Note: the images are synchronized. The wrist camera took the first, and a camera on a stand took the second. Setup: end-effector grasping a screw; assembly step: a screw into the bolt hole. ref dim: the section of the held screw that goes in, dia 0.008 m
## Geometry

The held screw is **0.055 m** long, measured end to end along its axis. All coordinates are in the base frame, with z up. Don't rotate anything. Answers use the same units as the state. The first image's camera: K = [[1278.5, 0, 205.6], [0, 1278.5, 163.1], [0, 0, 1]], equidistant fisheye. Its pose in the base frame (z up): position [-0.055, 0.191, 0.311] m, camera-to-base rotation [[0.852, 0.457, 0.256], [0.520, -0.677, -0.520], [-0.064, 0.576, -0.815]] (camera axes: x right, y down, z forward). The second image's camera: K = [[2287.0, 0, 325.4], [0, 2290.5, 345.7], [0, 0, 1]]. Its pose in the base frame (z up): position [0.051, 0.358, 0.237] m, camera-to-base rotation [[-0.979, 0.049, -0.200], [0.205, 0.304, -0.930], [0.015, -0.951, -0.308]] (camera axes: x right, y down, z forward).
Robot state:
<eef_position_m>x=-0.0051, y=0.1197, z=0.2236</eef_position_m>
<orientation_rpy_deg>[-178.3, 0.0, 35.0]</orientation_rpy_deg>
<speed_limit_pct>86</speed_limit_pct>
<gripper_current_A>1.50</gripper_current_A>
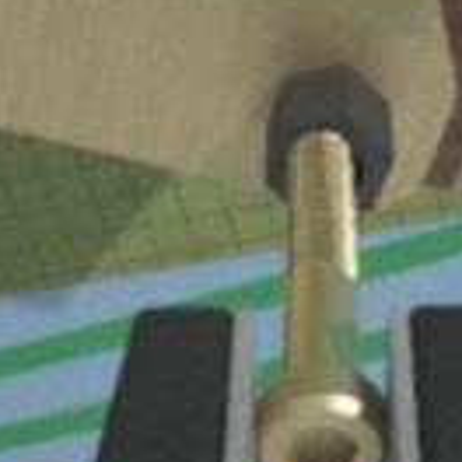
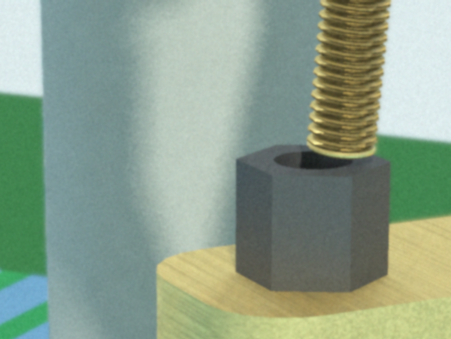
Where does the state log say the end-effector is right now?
x=-0.0051, y=0.1197, z=0.2236
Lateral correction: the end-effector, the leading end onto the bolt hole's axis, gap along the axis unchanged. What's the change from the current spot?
x=0.0027, y=-0.0020, z=0.0000
